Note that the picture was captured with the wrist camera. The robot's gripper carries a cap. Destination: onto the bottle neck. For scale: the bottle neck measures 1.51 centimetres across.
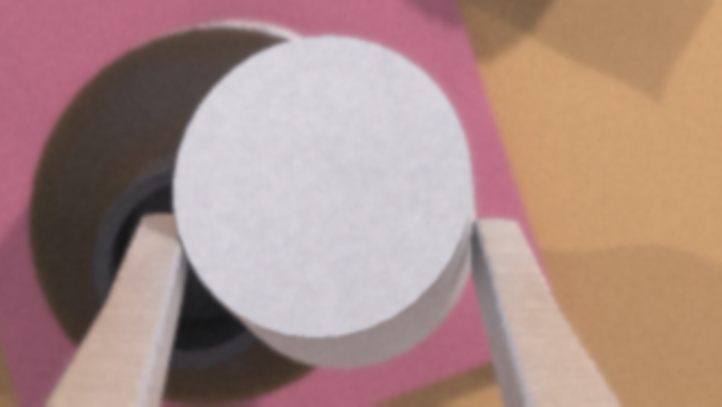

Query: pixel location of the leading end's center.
(346, 232)

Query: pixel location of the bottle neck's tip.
(193, 265)

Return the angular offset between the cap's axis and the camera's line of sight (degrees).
11.4°

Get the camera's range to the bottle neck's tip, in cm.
13.2 cm

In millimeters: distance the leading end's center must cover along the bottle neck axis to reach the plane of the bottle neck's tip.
Hard to tell when looking along the axis: roughly 0 to 14 mm. A look from the side would help.

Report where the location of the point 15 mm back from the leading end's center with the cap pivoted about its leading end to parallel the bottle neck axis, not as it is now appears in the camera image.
(353, 262)

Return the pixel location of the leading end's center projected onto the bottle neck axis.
(190, 271)

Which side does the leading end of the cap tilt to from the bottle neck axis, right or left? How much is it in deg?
Right, 6.5°

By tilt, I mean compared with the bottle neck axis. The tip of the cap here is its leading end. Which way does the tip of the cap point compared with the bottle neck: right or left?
Right

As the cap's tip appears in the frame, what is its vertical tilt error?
Tip tilted down

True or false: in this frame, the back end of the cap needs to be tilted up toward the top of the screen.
False

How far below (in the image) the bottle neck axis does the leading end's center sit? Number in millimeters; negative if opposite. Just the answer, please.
-2.6

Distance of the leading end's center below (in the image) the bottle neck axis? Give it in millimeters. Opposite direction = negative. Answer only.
-2.6
